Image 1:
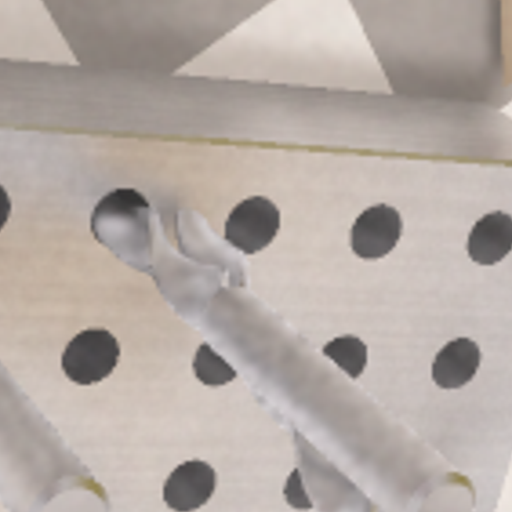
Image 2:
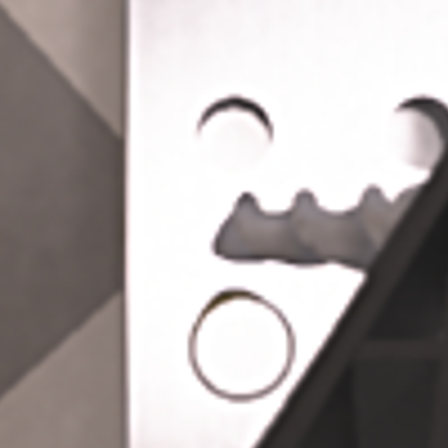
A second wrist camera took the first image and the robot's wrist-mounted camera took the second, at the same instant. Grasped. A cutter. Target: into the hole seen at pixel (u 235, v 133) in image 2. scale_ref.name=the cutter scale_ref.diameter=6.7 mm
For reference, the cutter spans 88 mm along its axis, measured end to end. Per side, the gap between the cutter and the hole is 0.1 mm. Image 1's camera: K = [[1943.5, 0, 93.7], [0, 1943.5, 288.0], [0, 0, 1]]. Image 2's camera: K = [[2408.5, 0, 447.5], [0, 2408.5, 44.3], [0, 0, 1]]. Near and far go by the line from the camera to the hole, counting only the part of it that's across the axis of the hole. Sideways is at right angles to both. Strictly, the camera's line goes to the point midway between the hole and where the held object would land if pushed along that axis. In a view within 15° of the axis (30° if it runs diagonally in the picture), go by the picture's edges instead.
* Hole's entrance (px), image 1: [252, 225]
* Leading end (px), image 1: [194, 227]
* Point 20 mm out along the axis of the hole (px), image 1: [339, 295]
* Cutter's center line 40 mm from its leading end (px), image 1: [336, 476]
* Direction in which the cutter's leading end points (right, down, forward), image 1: [-0.30, -0.62, 0.73]
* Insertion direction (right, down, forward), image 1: [-0.38, -0.39, 0.84]
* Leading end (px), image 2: [235, 227]
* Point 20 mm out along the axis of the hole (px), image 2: [236, 119]
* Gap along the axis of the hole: 1.6 mm
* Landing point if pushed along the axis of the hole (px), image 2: [235, 227]
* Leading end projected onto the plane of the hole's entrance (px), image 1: [187, 222]
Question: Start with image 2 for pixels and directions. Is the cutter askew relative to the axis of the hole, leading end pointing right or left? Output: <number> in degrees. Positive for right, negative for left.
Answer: -15.1
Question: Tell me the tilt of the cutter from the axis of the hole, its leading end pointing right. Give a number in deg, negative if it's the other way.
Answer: -15.1
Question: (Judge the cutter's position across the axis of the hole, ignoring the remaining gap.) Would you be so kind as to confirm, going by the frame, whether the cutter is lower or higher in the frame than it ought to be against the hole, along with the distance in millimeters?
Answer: Lower, 8.3 mm
